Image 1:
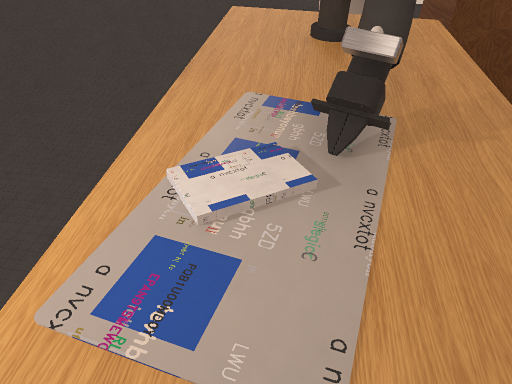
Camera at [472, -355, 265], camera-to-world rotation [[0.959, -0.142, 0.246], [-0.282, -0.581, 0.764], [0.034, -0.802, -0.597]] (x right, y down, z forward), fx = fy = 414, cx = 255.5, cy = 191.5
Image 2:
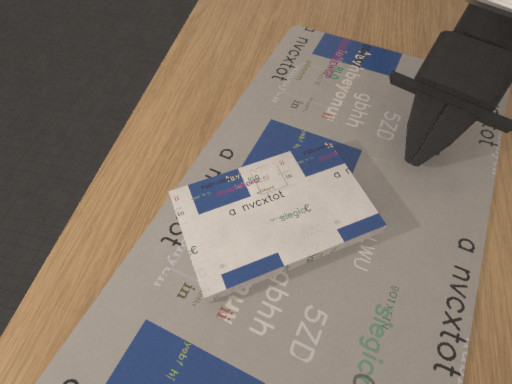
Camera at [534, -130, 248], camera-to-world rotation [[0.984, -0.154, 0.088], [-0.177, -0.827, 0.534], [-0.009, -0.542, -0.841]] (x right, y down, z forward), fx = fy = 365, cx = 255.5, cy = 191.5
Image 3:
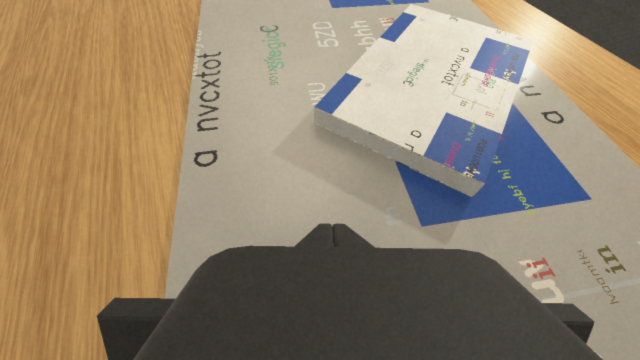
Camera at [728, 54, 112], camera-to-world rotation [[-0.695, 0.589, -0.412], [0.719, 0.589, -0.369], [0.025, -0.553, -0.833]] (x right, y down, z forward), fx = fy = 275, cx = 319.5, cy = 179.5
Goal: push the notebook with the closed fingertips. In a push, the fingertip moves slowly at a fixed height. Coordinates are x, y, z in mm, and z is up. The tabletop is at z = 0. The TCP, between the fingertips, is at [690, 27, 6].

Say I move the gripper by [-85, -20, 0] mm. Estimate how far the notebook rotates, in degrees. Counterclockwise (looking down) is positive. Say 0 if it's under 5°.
0

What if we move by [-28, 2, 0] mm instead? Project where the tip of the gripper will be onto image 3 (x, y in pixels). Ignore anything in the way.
[378, 190]

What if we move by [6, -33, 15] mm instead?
[263, 169]

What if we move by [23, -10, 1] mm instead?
[274, 249]

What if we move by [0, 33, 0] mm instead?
[397, 288]
